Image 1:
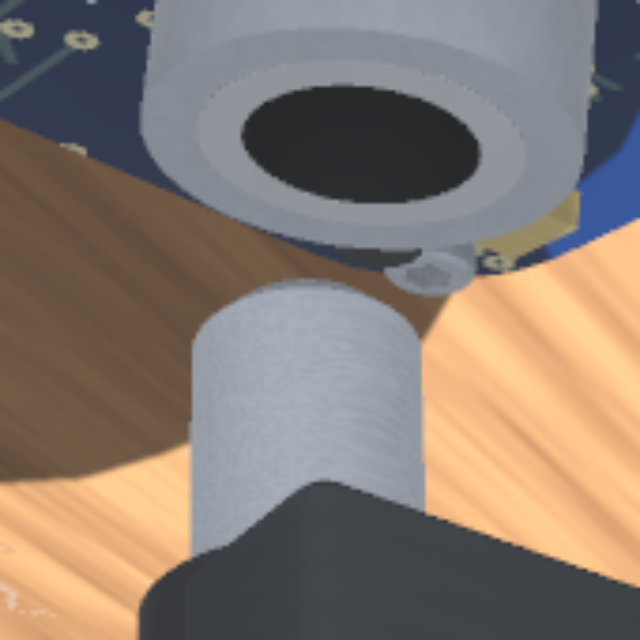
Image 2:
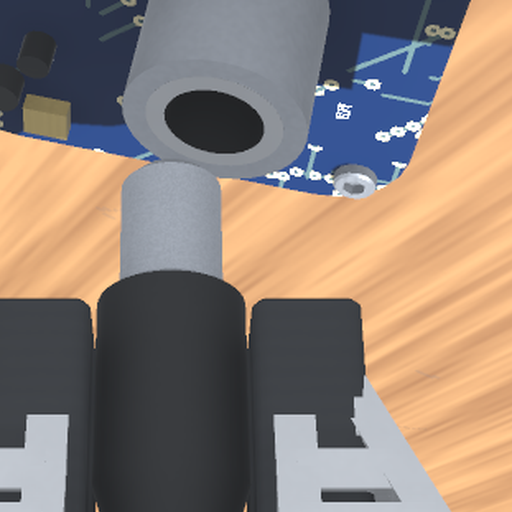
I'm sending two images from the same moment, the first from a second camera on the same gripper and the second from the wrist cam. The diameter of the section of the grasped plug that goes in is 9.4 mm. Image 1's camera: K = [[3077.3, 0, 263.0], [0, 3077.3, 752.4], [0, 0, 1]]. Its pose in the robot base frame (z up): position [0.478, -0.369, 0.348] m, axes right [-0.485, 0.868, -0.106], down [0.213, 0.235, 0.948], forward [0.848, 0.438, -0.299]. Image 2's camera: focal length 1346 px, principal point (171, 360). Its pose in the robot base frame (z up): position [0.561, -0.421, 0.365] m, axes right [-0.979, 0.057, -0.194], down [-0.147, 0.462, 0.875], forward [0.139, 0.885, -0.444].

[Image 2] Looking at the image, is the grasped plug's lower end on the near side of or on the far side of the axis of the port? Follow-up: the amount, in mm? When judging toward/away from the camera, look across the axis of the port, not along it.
0.4 mm to the far side
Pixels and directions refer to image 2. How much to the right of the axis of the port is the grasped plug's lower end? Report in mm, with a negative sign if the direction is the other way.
-2.8
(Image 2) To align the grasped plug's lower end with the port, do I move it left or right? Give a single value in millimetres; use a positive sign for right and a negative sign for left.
2.8
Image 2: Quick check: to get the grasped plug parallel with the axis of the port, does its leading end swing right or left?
Right
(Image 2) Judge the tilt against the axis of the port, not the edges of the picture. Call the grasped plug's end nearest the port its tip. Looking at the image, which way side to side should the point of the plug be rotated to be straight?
Right
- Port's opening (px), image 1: (361, 146)
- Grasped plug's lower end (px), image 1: (306, 326)
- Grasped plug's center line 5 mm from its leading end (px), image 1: (307, 428)
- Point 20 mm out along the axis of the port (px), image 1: (311, 600)
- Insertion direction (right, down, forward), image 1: [0.11, -0.95, 0.30]
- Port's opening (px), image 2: (214, 122)
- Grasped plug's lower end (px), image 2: (171, 178)
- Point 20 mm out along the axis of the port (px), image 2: (174, 299)
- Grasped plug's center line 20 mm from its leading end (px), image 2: (171, 367)
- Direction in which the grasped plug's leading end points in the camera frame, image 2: [0.00, -0.89, 0.45]
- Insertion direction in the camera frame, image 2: [0.19, -0.87, 0.44]
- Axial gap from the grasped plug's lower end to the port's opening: 7.2 mm
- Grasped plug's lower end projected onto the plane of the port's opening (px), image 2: (185, 118)
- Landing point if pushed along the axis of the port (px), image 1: (323, 170)
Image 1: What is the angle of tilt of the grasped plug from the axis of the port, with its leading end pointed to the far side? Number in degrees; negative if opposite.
10
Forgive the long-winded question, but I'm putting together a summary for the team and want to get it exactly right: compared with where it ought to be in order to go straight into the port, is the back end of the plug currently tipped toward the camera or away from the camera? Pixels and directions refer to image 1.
Toward
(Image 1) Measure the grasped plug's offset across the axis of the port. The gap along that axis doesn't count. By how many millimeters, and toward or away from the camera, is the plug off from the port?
2.4 mm away from the camera.
